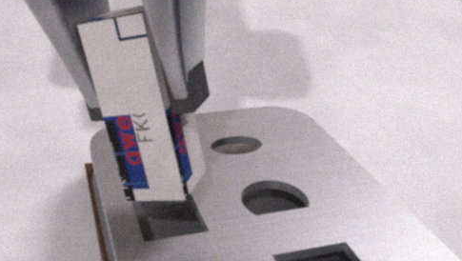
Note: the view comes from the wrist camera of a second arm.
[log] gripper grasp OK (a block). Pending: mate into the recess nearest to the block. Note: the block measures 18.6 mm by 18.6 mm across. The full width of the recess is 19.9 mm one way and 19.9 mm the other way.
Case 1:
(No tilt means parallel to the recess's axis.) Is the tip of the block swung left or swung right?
It's swung right.
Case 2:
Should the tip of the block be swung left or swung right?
It should be swung left.
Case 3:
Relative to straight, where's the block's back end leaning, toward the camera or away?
It's leaning away from the camera.
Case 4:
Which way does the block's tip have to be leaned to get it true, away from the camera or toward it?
Away
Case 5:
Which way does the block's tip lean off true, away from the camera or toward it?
Toward
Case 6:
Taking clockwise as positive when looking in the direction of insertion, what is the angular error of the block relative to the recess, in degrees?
35°
